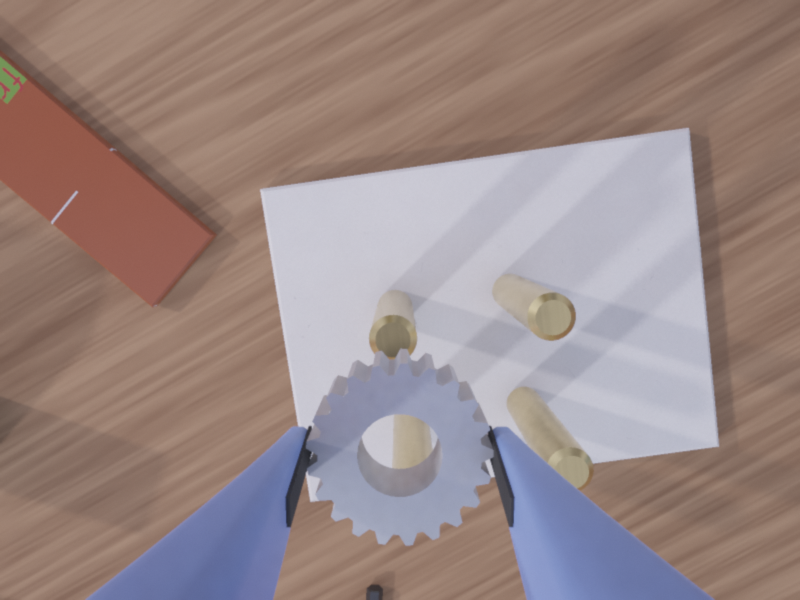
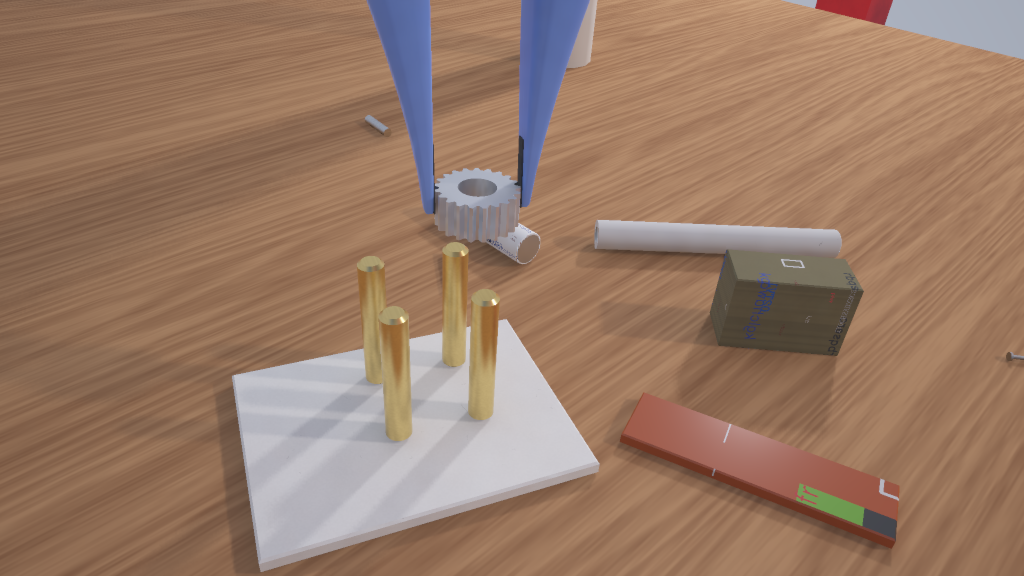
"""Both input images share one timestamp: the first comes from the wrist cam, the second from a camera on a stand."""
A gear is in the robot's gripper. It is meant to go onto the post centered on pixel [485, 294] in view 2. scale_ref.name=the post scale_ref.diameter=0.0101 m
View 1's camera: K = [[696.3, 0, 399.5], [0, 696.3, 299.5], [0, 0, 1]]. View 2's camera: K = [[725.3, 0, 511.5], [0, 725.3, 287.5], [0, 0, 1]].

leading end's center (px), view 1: (399, 431)
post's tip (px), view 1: (392, 340)
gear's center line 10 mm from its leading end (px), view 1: (399, 450)
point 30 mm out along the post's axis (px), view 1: (391, 370)
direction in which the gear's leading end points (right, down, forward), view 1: [0.00, -0.11, 0.99]
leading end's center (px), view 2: (476, 220)
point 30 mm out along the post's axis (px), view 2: (488, 220)
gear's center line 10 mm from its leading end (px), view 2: (477, 194)
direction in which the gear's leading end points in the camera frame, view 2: [-0.06, 0.82, 0.57]
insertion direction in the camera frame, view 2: [-0.06, 0.82, 0.57]
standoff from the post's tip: 23.2 mm
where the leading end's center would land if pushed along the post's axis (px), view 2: (474, 275)
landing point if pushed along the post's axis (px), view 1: (399, 398)
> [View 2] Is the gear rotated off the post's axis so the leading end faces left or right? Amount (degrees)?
0°
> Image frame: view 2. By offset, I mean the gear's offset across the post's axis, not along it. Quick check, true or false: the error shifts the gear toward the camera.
False
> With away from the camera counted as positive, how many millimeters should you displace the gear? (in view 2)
-11.6 mm
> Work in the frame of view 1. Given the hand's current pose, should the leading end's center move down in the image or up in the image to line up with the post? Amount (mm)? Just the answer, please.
up, 12.3 mm
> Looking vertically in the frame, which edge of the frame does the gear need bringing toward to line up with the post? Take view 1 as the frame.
The top edge
